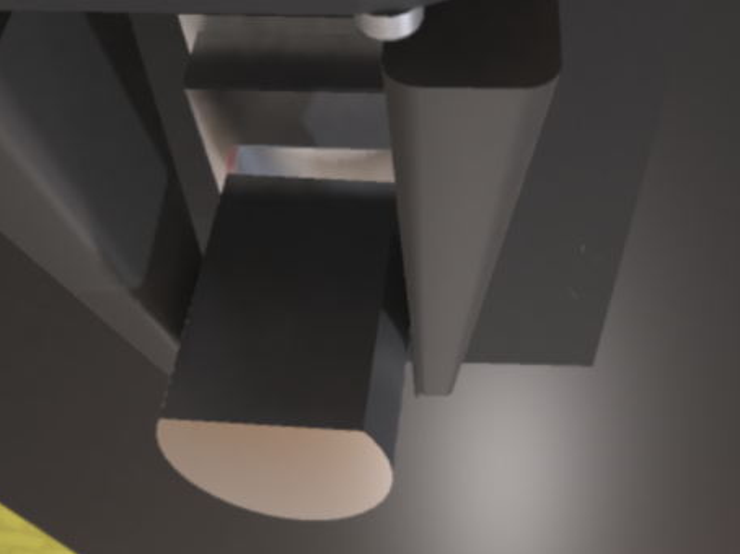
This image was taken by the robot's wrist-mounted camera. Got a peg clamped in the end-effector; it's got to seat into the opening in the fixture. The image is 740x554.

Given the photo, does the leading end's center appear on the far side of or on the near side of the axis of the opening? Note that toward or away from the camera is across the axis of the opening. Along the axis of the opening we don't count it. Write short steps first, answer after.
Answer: Leading end at [323, 231], opening at [331, 207]
Gap along the axis ≈ 7.4 mm
Pushed straight in, it lands at [328, 197]
Its miss has a component of 9.4 px to the near side
Scale that way ≈ 5.61 px/mm
Offset = 9.4 / 5.61 = 1.7 mm
So: Near side
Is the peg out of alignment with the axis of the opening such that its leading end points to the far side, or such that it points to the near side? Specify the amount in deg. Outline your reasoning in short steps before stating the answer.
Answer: If it were straight, the peg would be seen about 41° from end-on
It's seen about 42° from end-on
Its back end leans 42 - 41 = 1° to the far side, so its leading end points to the near side
So: Near side, 1°
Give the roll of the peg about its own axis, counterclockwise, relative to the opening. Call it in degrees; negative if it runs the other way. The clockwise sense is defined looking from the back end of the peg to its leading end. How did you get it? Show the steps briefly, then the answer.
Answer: Across its leading end, its midline runs from [227, 225] to [420, 236]
Matched to the opening, that would run from [227, 225] to [420, 236]
So it's rolled about 0°
So: 0
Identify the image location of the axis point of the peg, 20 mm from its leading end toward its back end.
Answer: [303, 333]
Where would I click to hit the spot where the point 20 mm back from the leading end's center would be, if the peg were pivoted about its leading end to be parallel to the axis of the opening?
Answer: [309, 332]
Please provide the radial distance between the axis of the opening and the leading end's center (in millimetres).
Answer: 1.8 mm
